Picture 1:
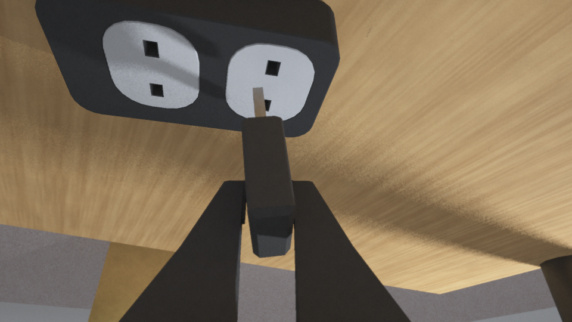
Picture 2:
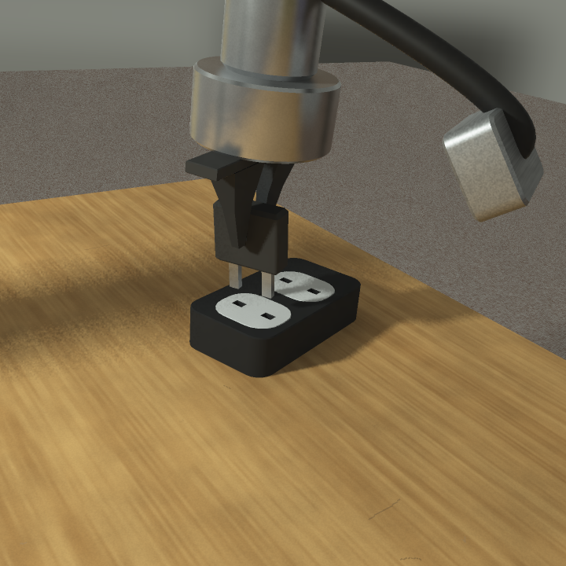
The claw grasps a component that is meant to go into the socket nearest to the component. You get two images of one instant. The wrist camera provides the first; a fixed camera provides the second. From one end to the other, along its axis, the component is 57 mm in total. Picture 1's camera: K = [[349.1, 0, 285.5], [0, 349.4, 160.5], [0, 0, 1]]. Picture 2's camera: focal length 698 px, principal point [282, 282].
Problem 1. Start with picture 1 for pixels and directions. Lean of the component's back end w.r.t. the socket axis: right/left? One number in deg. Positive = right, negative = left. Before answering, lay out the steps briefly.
Leading end at [258, 110]
50 mm back along its center line: [270, 220]
If it were straight, that would be at [253, 220]
The difference has a component of 17.4 px right
At about 2.91 px/mm, that's 17.4 / 2.91 = 6.0 mm
Its back end leans asin(6.0 / 50) = 7° that way, so its leading end points left
So: 7
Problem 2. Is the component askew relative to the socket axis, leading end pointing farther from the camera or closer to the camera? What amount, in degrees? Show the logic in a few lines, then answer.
If it were straight, the component would be seen about 48° from end-on
It's seen about 49° from end-on
Its back end leans 49 - 48 = 1° farther from the camera, so its leading end points closer to the camera
So: closer, 1°
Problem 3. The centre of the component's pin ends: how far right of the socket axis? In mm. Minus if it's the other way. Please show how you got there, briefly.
Leading end at [258, 110], socket at [268, 87]
Gap along the axis ≈ 9.4 mm
Pushed straight in, it lands at [259, 94]
Its miss has a component of 8.5 px left
Scale that way ≈ 2.32 px/mm
Offset = 8.5 / 2.32 = 3.7 mm
So: -3.7
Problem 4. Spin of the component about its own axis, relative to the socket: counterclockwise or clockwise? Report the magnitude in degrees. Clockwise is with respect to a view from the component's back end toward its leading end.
counterclockwise, 10°
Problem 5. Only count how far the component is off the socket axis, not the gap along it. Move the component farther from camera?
No
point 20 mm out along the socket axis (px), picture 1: [267, 124]
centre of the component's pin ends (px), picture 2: [251, 291]
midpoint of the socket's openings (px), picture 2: [253, 309]
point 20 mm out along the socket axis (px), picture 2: [255, 279]
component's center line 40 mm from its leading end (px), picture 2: [250, 231]
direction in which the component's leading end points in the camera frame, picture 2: [-0.01, 0.86, 0.52]
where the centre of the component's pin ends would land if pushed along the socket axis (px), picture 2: [250, 305]
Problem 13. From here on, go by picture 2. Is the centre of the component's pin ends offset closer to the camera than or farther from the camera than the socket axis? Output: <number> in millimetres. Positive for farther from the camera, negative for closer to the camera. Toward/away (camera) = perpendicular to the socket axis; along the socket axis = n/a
5.3
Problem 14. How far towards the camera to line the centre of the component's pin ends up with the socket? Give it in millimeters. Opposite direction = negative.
5.3
